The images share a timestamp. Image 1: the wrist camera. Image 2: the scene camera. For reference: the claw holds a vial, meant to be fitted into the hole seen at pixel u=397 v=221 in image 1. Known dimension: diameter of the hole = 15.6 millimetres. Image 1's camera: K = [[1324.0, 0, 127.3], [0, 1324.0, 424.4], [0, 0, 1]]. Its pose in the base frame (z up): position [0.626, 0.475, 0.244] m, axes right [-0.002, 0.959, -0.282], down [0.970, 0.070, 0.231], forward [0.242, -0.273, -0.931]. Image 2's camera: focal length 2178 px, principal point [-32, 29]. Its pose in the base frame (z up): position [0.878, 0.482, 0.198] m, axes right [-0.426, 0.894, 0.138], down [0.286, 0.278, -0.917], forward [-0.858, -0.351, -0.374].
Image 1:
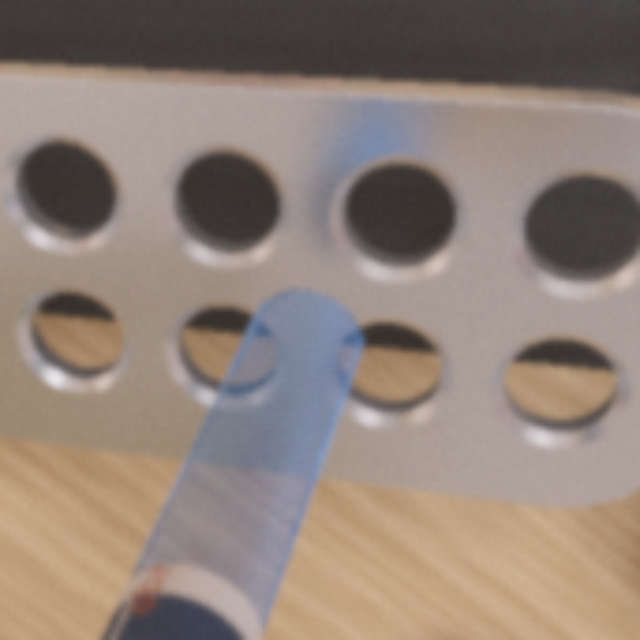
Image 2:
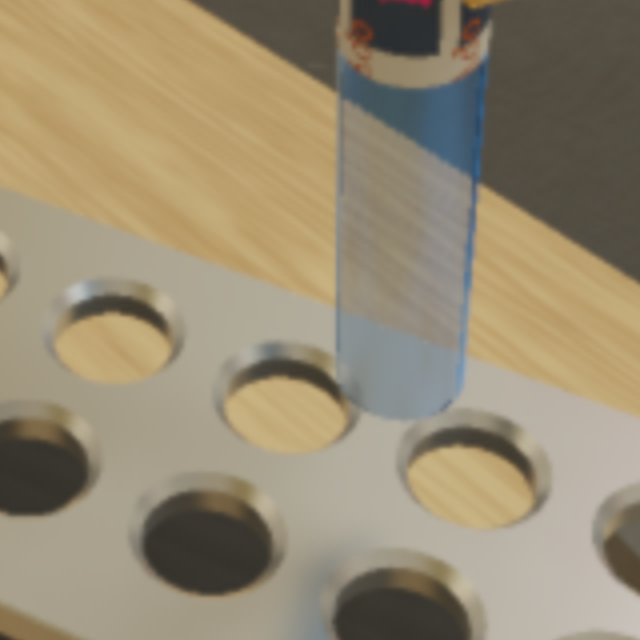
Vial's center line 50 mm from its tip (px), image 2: [411, 52]
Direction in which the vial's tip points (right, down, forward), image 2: [0.11, 0.74, 0.66]
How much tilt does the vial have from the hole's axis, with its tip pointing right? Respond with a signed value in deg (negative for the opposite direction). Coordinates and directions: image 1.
2
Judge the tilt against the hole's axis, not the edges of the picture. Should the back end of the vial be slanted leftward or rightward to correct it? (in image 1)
It should be slanted rightward.
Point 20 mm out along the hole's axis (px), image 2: [495, 353]
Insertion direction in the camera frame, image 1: [0.28, -0.53, 0.80]
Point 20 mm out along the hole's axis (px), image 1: [378, 286]
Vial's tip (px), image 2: [399, 375]
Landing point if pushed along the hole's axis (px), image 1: [332, 268]
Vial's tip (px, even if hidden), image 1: [308, 334]
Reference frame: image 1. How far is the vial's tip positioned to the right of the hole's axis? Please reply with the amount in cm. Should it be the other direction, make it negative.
-0.64
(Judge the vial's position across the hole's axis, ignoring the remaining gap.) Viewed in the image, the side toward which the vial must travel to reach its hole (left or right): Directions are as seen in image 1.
Right
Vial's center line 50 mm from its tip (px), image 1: [197, 603]
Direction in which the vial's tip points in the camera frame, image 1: [0.32, -0.60, 0.73]
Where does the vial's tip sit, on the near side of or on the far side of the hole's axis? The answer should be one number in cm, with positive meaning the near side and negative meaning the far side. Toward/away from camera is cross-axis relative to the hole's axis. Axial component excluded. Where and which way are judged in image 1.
-0.97
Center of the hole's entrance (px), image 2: [473, 467]
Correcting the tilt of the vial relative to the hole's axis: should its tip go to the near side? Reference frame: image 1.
No
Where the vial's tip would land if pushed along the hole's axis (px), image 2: [382, 486]
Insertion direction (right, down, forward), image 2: [0.02, 0.78, 0.62]
